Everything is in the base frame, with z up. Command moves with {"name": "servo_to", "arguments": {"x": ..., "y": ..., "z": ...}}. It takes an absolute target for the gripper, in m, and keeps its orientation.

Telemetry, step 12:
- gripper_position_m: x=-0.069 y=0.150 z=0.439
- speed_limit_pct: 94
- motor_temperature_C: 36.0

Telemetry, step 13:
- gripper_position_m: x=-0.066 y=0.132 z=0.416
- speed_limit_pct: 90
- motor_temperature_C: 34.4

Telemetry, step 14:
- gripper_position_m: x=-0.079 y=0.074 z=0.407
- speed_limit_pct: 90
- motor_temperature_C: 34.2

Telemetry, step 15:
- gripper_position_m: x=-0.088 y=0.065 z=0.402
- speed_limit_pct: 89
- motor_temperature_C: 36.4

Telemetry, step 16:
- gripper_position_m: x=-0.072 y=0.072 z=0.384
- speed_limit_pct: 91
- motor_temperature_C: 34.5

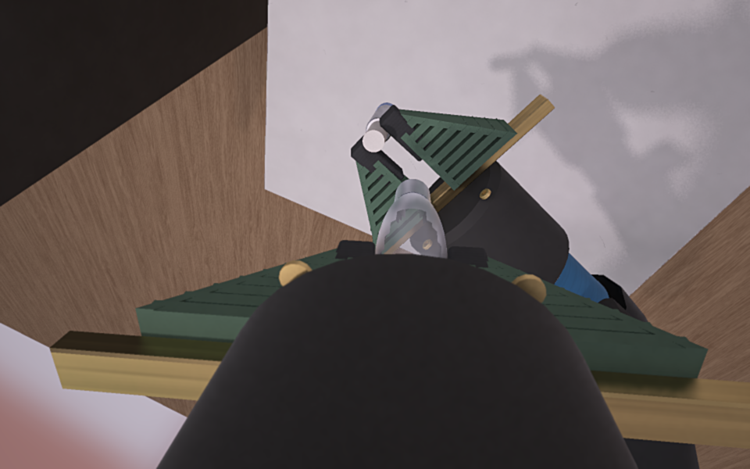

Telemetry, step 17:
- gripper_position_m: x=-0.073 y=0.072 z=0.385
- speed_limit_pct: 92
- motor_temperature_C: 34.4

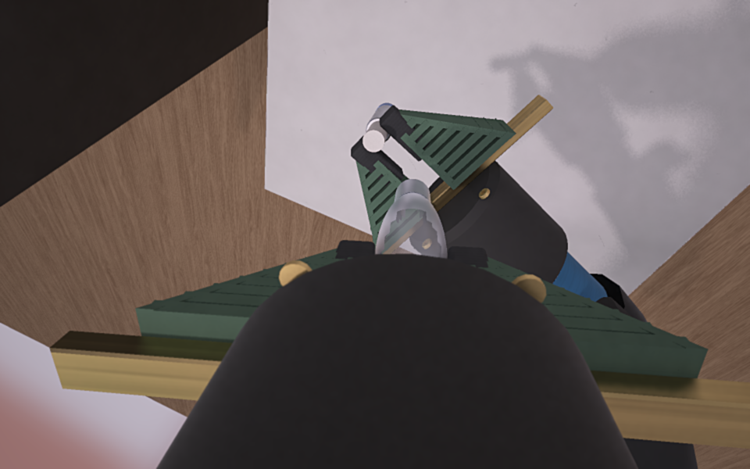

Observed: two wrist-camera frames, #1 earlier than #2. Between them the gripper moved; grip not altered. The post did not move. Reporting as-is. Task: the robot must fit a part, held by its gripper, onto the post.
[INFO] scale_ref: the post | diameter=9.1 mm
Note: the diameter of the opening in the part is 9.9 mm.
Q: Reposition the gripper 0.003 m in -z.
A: {"name": "servo_to", "arguments": {"x": -0.073, "y": 0.072, "z": 0.382}}
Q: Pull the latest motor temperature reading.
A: 34.4 C
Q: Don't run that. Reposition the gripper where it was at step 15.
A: {"name": "servo_to", "arguments": {"x": -0.088, "y": 0.065, "z": 0.402}}
